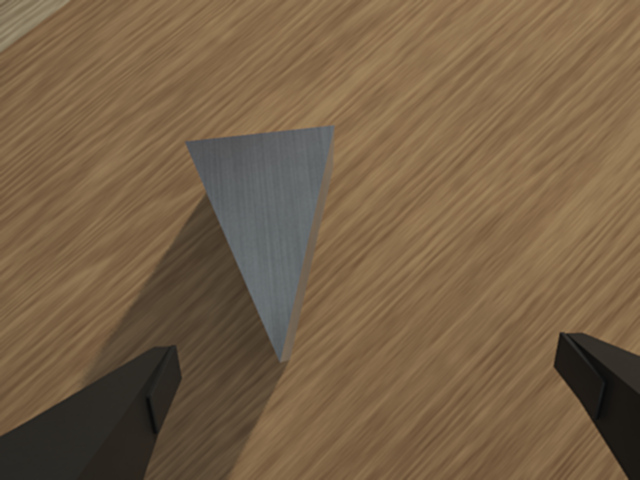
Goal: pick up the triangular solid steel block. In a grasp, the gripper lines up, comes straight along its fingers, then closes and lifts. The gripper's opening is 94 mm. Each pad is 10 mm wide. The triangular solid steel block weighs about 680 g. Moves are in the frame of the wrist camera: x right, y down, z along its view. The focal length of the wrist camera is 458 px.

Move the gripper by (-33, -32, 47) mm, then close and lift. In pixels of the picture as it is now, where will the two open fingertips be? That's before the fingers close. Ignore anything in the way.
(126, 236) and (393, 227)

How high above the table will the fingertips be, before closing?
35 mm

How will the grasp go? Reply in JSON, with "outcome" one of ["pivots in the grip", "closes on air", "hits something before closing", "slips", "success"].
{"outcome": "success"}
